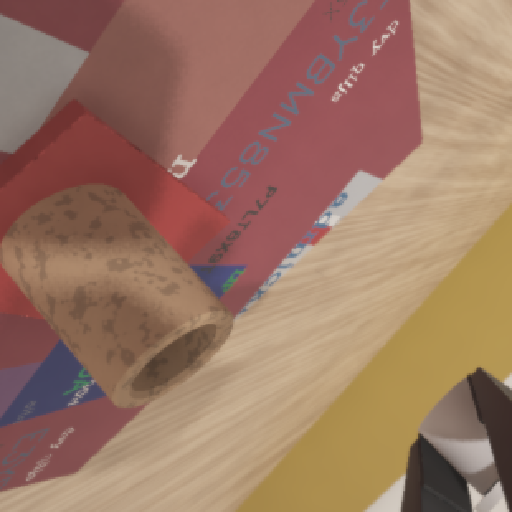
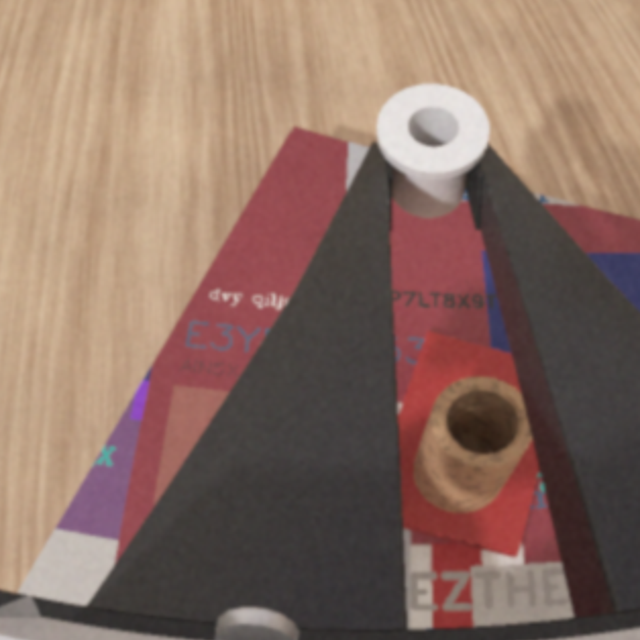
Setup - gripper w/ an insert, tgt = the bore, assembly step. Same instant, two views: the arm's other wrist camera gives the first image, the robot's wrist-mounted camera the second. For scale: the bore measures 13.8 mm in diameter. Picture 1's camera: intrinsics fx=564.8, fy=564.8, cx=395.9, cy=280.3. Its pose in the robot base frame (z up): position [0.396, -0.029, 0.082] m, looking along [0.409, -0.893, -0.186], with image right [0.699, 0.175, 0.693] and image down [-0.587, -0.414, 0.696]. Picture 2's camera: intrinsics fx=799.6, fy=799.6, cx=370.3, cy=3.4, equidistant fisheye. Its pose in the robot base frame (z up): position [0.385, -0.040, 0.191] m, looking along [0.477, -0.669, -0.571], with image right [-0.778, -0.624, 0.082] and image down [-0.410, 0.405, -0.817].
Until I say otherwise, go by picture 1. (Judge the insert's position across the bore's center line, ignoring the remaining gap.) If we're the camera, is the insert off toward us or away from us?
away from us
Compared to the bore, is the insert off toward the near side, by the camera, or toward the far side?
Toward the far side, 22 mm.
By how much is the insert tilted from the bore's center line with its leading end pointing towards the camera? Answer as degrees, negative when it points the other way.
-10
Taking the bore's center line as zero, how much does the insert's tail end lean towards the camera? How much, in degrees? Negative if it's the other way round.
10
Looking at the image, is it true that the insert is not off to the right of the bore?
No
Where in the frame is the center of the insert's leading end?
[444, 403]
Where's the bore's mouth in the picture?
[179, 361]
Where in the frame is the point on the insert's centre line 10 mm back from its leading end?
[486, 444]
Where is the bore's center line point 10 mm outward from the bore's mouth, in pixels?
[224, 413]
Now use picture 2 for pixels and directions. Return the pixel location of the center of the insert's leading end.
[427, 186]
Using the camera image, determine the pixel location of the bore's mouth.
[483, 420]
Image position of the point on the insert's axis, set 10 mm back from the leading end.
[430, 153]
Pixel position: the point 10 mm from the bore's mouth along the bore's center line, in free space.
[494, 396]
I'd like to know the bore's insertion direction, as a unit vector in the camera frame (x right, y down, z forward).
[-0.08, 0.82, 0.57]
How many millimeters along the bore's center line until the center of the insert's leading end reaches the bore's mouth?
31 mm
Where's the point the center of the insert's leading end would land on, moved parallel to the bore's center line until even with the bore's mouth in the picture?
[407, 284]
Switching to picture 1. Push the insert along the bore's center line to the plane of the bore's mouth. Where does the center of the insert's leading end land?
[329, 283]
